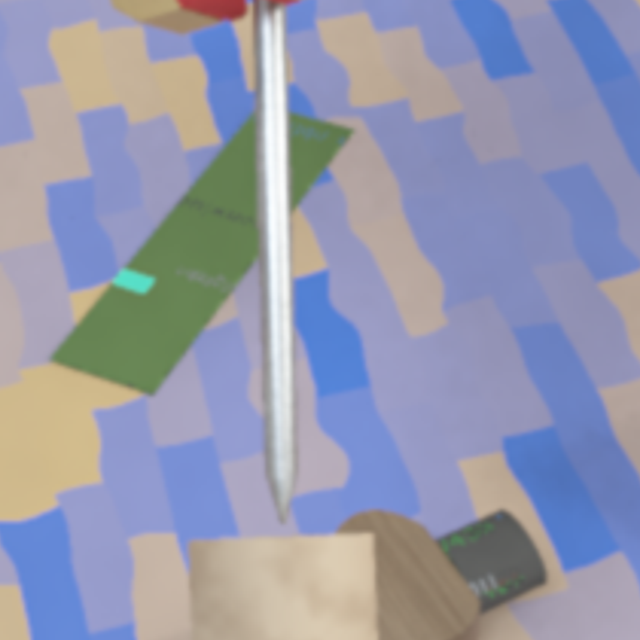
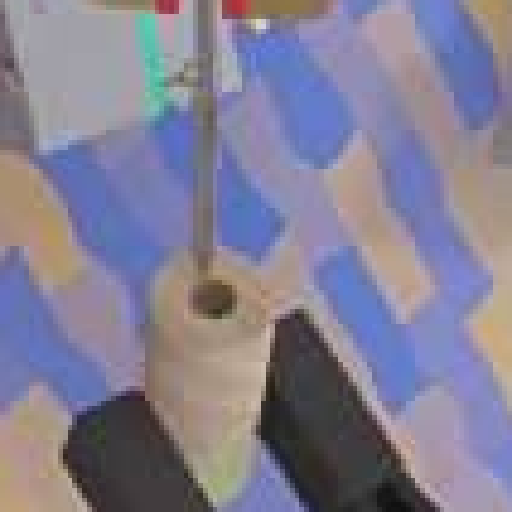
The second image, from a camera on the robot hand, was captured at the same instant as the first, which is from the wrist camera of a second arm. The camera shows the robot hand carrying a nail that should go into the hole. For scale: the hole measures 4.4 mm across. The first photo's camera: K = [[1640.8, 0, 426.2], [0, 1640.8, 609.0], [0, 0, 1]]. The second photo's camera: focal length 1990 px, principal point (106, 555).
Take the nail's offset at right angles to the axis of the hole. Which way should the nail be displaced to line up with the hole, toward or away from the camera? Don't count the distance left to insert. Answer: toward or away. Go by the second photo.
toward

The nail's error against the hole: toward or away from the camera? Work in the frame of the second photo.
Away

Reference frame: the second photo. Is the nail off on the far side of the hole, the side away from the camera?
Yes

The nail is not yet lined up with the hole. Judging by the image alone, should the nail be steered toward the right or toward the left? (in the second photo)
Toward the right

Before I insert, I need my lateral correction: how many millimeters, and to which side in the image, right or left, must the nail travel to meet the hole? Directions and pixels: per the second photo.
1.1 mm, right

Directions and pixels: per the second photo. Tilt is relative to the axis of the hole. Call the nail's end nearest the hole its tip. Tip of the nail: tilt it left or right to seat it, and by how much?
Left by 3°

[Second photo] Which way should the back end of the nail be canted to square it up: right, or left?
It should be canted right.

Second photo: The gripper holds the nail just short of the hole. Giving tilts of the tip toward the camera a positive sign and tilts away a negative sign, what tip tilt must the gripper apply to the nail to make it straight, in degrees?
-5°

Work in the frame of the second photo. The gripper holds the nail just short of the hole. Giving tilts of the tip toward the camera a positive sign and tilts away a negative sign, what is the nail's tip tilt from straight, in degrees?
+5°

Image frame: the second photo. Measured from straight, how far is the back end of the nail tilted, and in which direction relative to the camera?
5°, away from the camera
